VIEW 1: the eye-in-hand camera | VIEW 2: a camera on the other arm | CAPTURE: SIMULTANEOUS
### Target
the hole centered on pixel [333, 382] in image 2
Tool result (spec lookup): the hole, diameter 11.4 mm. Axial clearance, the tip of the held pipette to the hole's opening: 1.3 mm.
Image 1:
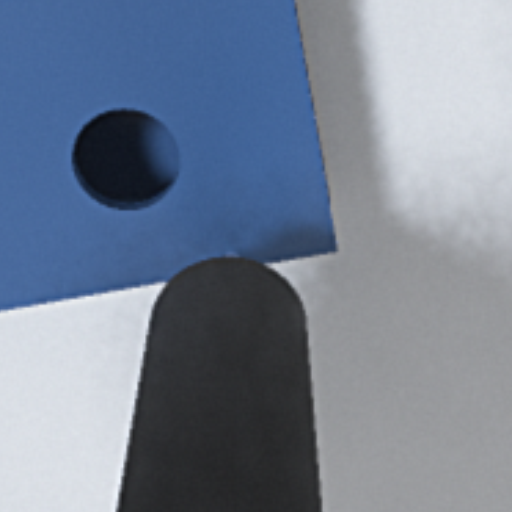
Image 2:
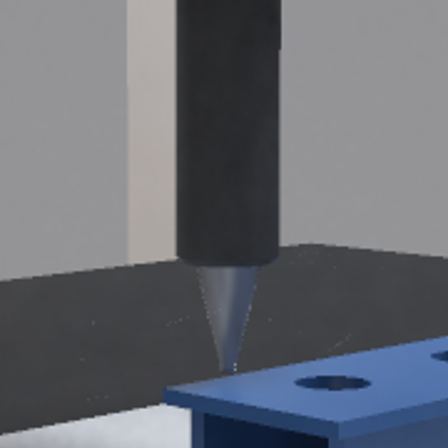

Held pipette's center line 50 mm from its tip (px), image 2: (228, 31)
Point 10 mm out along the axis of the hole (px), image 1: (117, 191)
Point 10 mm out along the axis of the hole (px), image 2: (333, 315)
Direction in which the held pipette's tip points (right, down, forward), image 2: [0.00, 0.99, 0.10]
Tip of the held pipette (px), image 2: (227, 370)
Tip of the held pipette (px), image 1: (231, 261)
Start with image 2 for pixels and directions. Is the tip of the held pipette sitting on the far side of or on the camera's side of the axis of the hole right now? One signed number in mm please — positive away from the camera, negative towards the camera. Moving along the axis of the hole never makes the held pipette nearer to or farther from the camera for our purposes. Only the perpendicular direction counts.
2.4
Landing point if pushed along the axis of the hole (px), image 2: (227, 379)
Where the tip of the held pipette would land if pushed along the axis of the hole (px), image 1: (231, 256)
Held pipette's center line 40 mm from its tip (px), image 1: (223, 450)
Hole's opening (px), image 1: (126, 160)
